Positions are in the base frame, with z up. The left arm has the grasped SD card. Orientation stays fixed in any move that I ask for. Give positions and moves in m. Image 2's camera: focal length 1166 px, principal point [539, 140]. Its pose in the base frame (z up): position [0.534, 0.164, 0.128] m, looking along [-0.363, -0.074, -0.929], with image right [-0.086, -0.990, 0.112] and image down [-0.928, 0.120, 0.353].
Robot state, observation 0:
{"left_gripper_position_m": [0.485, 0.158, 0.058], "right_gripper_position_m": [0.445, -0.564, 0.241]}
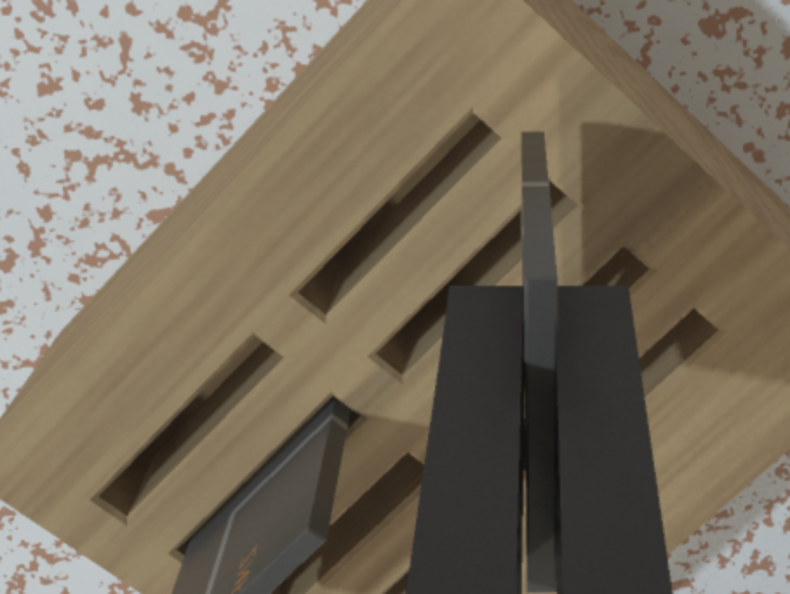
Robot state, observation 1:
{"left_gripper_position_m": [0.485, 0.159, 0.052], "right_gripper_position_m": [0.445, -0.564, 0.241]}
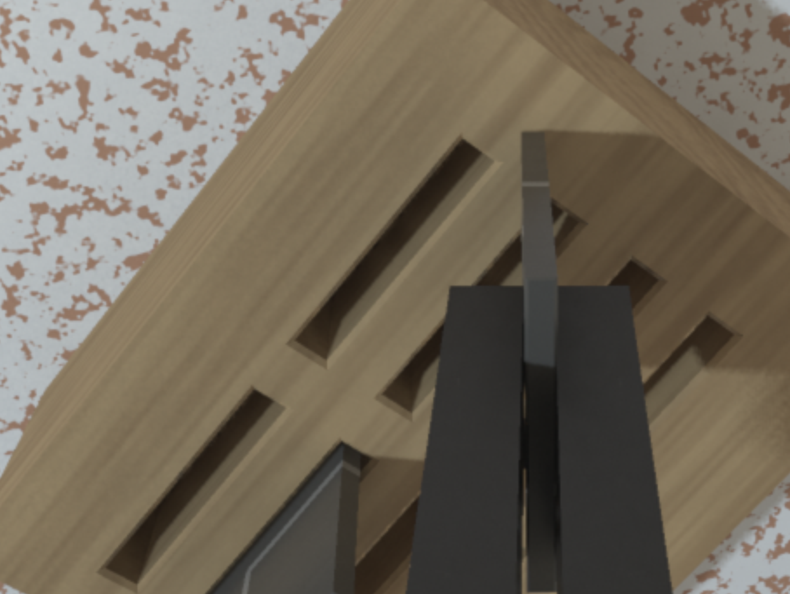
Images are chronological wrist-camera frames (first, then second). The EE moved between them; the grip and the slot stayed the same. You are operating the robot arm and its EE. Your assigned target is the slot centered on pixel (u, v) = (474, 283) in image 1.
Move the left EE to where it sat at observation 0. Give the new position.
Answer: [0.485, 0.158, 0.058]
